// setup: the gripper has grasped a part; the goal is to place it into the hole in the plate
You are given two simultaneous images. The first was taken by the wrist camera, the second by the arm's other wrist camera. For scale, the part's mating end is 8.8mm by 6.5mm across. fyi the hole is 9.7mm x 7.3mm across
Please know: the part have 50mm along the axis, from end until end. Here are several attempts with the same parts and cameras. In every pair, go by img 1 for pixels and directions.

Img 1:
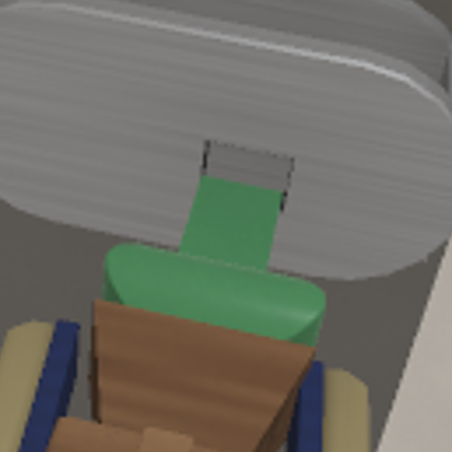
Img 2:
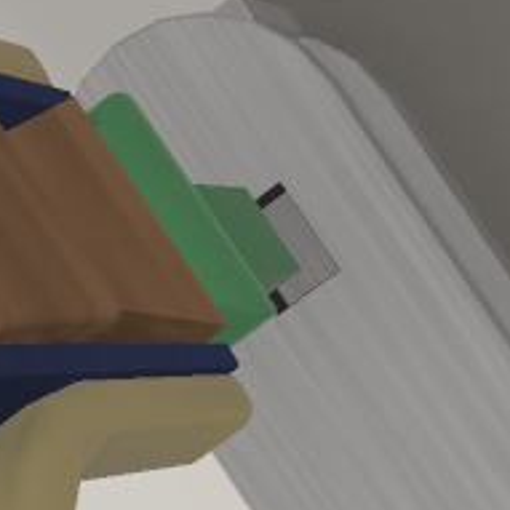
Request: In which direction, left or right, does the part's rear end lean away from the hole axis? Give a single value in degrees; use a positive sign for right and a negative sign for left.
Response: -0.1
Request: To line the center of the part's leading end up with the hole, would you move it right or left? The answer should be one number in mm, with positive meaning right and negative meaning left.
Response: -0.1

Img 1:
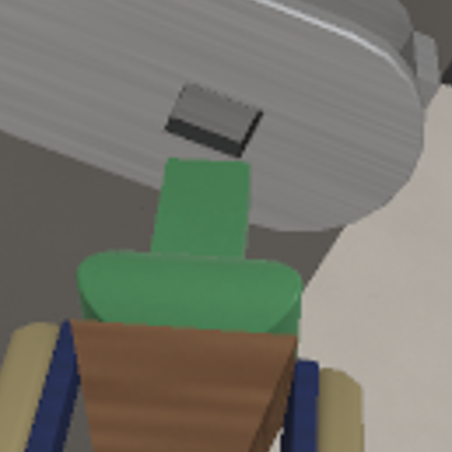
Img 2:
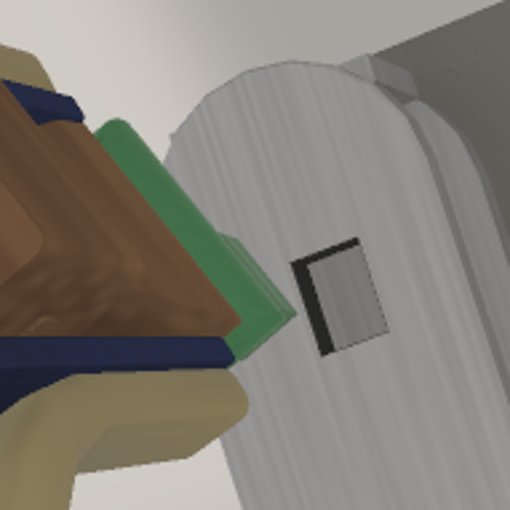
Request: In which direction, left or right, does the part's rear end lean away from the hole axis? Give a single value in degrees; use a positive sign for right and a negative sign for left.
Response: 1.1
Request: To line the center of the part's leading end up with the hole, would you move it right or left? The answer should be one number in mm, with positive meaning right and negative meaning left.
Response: -0.6

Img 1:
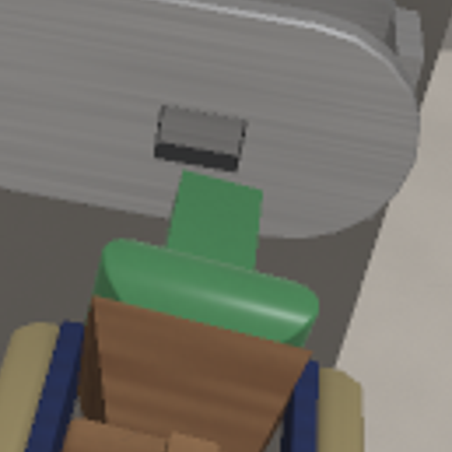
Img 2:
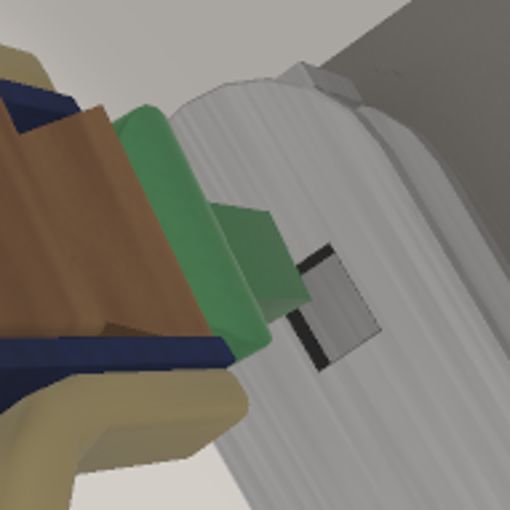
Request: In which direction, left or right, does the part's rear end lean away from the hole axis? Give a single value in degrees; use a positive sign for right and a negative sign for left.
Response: -0.5
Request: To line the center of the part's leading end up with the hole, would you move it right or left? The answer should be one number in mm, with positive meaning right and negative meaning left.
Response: -3.0

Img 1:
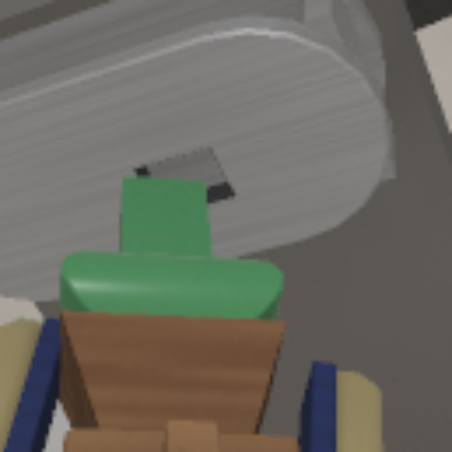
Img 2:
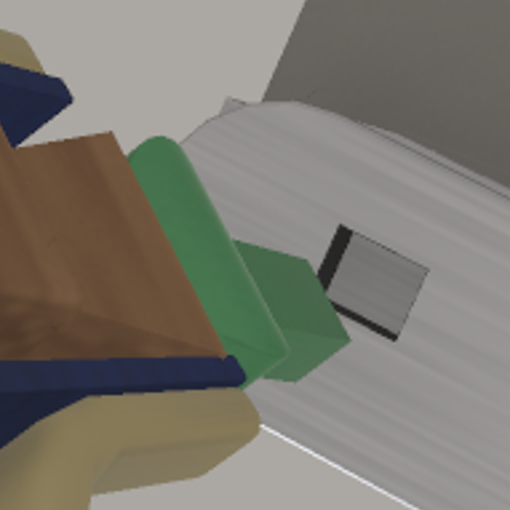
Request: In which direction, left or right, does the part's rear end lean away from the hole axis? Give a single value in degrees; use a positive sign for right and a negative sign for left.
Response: 8.9
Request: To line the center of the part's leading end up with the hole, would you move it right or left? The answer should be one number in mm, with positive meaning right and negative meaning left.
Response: 2.2
